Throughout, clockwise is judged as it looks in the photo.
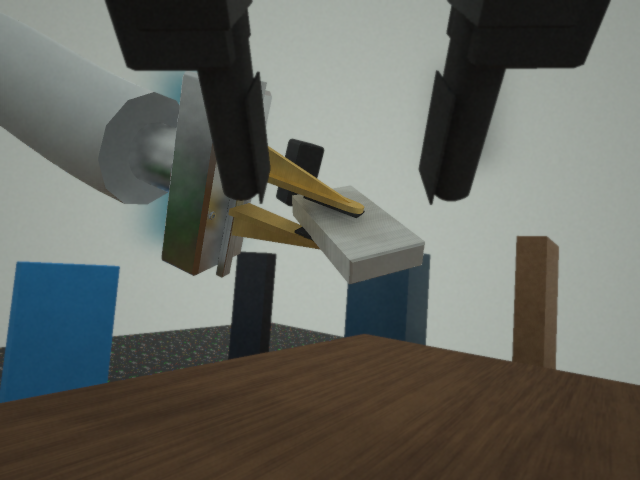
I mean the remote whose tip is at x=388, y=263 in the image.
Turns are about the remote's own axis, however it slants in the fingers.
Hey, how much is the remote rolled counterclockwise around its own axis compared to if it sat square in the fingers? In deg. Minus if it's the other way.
17

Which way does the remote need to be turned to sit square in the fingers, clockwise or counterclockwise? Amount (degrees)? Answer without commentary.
Clockwise, 17°
